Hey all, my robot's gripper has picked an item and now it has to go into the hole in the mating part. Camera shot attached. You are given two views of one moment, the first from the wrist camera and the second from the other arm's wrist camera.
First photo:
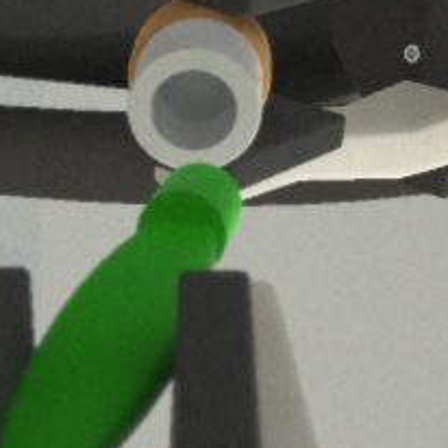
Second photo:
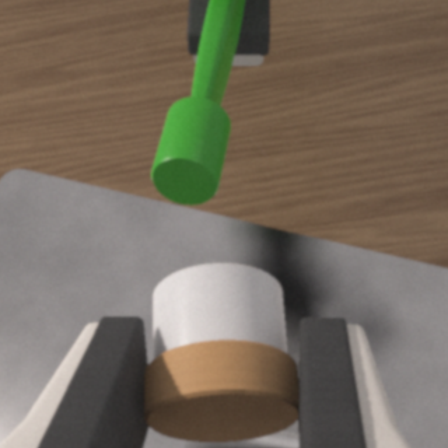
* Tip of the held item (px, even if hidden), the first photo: [200, 202]
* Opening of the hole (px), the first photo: [193, 111]
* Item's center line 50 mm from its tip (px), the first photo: [128, 321]
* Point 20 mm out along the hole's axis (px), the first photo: [185, 161]
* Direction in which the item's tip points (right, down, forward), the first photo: [0.26, -0.34, 0.90]
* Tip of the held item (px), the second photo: [184, 182]
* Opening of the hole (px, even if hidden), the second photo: [217, 295]
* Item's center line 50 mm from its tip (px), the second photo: [223, 25]
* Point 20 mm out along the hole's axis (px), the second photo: [213, 205]
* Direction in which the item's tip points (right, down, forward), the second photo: [-0.16, 0.84, -0.52]
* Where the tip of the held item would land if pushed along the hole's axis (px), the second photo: [187, 289]
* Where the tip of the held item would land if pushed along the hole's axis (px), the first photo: [208, 139]
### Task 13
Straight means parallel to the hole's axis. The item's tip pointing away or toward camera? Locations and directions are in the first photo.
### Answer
away
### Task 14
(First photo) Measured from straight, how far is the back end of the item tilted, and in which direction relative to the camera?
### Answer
10°, toward the camera
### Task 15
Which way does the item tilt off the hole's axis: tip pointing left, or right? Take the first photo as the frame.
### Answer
Right
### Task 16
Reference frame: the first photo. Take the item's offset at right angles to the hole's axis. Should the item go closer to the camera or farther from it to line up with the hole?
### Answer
Closer
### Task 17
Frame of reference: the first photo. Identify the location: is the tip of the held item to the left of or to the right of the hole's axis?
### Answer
Right
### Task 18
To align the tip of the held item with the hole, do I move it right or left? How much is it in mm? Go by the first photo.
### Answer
Left, 3.2 mm
